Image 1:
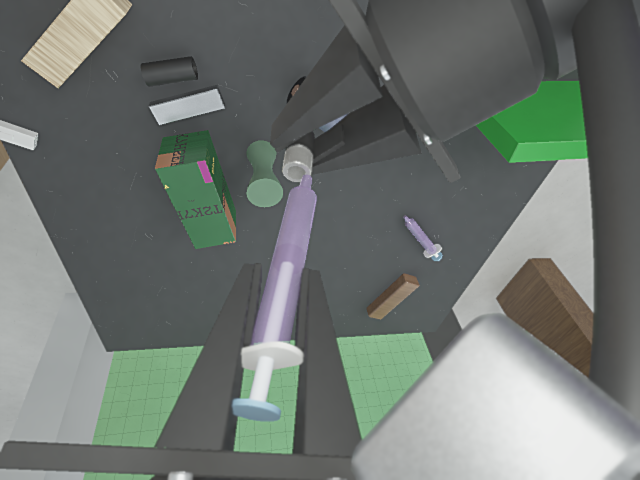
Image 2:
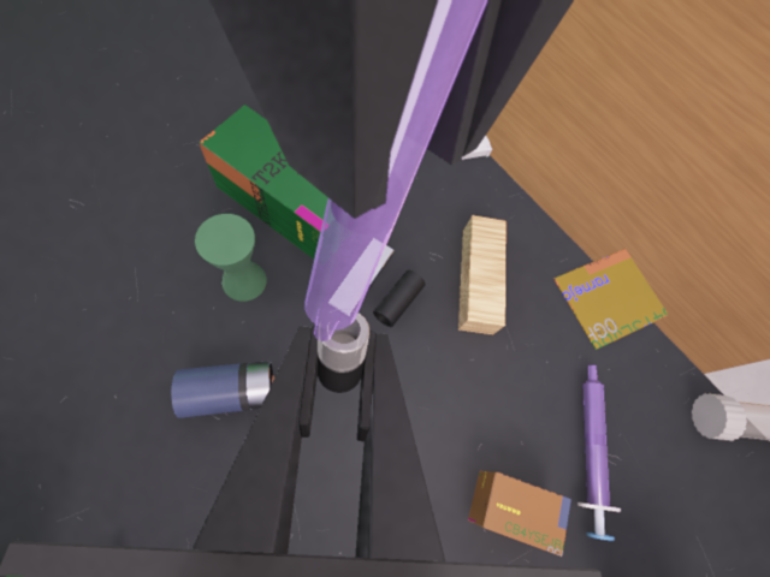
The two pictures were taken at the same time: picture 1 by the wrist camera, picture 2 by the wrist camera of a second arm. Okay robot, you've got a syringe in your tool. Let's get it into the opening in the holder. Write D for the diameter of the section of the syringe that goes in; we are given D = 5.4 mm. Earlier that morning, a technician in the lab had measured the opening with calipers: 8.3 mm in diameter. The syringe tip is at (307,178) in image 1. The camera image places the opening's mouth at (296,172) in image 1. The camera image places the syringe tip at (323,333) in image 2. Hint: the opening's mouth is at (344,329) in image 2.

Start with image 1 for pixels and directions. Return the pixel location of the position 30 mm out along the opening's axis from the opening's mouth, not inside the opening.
(289,229)
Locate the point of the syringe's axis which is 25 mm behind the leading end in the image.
(298,218)
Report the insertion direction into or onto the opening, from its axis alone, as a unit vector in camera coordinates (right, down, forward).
[0.06, -0.84, 0.54]
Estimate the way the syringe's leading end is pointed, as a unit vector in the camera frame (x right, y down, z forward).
[0.12, -0.75, 0.65]
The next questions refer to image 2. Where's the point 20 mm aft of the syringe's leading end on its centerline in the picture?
(337,286)
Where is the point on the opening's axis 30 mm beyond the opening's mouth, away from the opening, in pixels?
(352,246)
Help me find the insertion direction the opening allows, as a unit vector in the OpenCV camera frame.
[-0.13, 0.60, 0.79]
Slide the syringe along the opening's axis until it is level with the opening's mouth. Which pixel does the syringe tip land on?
(323,334)
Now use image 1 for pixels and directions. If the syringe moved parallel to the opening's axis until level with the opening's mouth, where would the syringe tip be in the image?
(307,177)
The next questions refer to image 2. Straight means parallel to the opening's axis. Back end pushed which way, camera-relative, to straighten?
Away from the camera.
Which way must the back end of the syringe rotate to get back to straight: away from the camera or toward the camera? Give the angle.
Away from the camera, 2°
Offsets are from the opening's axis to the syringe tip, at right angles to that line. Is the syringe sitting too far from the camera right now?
No
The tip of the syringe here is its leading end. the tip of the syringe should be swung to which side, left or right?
right
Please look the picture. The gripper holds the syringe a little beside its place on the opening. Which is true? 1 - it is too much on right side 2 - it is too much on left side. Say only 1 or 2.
2
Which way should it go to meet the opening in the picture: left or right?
Right
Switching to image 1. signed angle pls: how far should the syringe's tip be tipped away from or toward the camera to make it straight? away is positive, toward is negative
-7°
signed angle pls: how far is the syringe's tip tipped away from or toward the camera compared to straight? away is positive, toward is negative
+7°
